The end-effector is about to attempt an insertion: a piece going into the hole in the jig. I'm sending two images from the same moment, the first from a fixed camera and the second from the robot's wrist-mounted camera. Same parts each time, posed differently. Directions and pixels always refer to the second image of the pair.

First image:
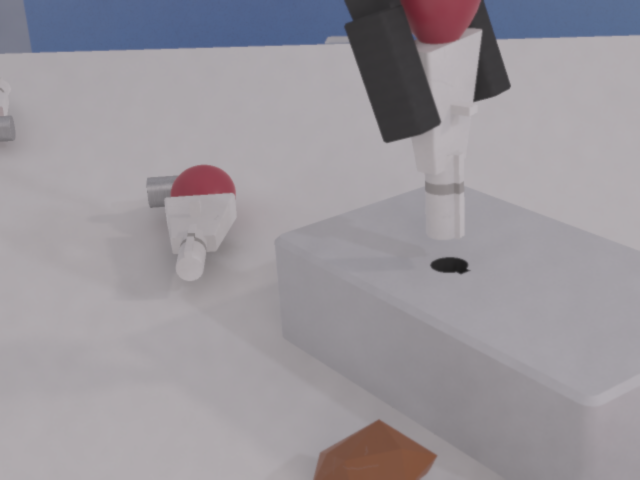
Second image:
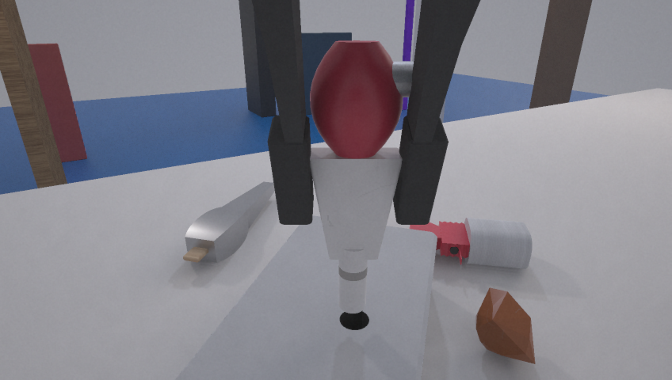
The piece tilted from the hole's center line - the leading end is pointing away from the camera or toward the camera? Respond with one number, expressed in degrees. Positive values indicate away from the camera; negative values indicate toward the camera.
0
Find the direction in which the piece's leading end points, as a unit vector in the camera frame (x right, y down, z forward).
[0.00, 0.92, 0.39]

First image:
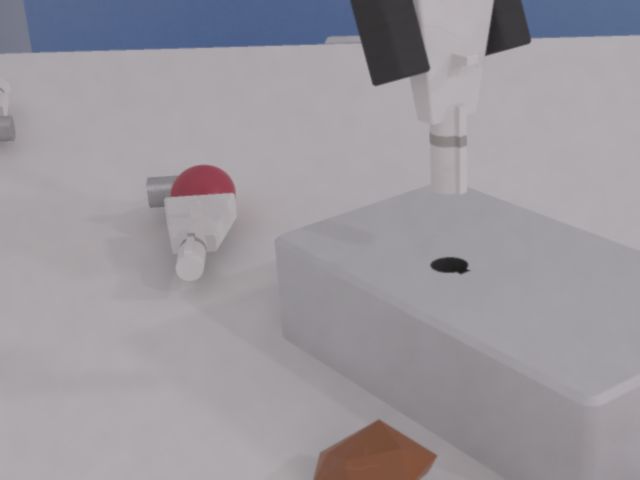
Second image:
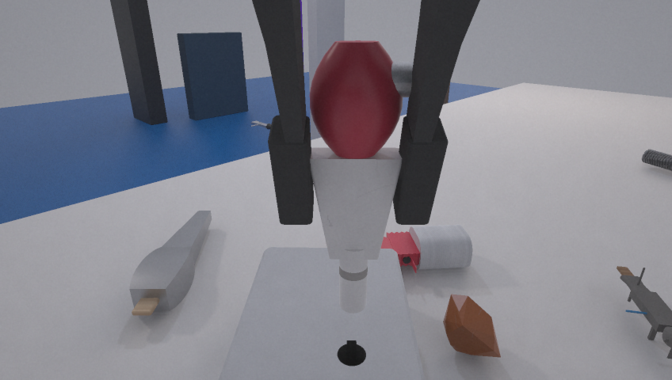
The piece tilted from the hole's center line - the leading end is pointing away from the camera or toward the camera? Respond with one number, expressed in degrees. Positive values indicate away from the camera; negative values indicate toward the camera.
0
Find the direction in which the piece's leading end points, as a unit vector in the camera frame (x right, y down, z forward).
[0.00, 0.92, 0.39]

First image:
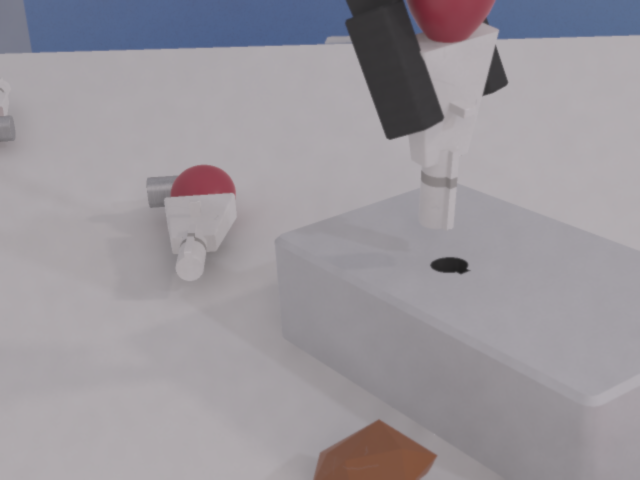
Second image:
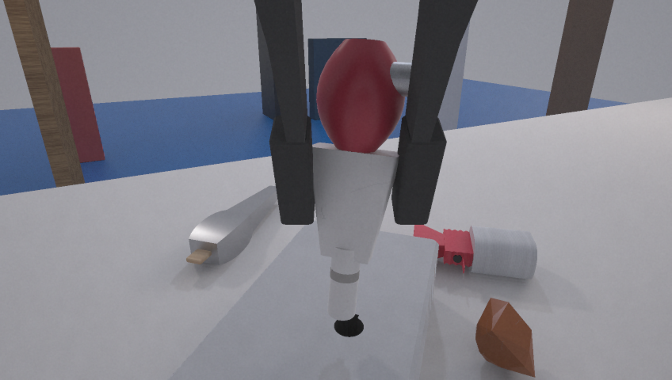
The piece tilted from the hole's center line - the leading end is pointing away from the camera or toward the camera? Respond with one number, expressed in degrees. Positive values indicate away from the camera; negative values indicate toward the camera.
-8
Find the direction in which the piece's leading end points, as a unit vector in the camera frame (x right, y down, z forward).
[-0.08, 0.97, 0.24]
